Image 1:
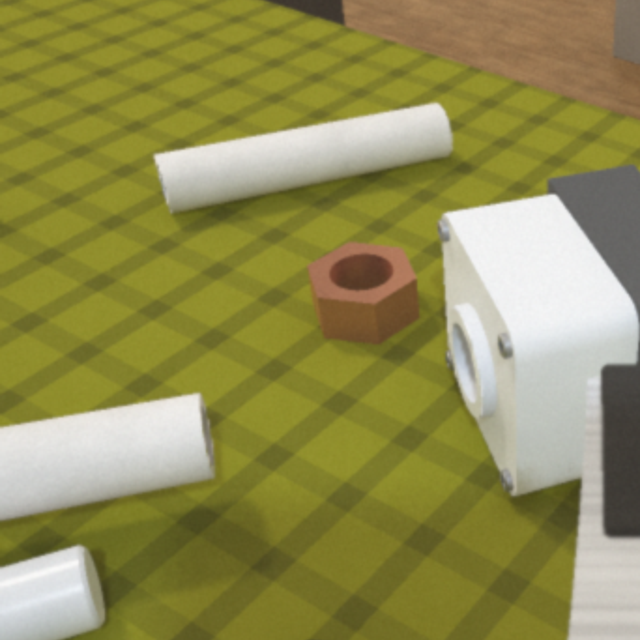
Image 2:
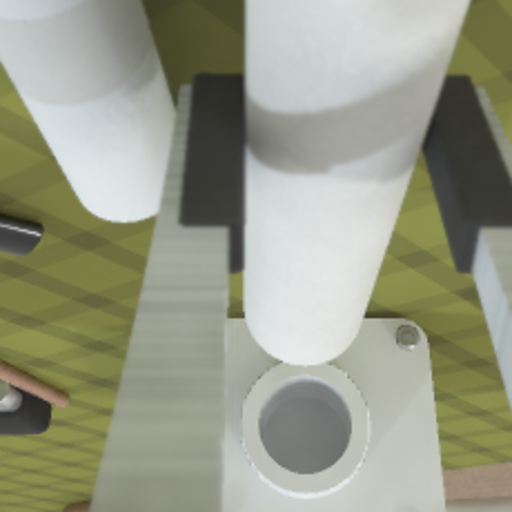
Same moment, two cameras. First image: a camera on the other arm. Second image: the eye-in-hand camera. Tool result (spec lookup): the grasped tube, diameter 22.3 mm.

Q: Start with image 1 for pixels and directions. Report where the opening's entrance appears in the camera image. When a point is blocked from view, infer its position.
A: (464, 362)
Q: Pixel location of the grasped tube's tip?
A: (207, 435)
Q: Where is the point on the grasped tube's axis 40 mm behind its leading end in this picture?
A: (35, 467)
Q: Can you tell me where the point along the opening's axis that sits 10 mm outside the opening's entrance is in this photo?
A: (429, 370)
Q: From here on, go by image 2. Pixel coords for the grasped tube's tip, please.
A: (303, 304)
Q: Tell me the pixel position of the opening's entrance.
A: (305, 423)
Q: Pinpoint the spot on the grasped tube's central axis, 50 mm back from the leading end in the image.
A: (323, 181)
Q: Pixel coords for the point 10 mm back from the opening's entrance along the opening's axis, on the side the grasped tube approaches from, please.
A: (304, 412)
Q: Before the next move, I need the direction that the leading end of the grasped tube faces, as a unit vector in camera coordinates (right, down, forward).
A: [-0.01, 0.59, 0.81]
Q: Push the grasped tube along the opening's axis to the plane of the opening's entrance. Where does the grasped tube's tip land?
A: (304, 402)
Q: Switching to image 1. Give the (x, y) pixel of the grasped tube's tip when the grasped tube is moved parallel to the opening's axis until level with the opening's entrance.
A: (464, 376)
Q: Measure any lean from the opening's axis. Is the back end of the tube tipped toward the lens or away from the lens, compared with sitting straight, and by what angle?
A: Away from the lens, 2°
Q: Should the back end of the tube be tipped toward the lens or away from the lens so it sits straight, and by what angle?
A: Toward the lens, 2°
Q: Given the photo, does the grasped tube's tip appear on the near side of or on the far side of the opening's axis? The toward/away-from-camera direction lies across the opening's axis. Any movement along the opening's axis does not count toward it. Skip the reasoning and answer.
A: Far side
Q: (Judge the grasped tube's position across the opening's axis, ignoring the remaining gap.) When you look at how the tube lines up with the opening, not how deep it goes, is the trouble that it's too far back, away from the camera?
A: Yes
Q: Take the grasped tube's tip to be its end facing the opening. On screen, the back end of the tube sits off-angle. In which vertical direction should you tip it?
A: Down
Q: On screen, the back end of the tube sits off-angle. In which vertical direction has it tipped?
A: Up
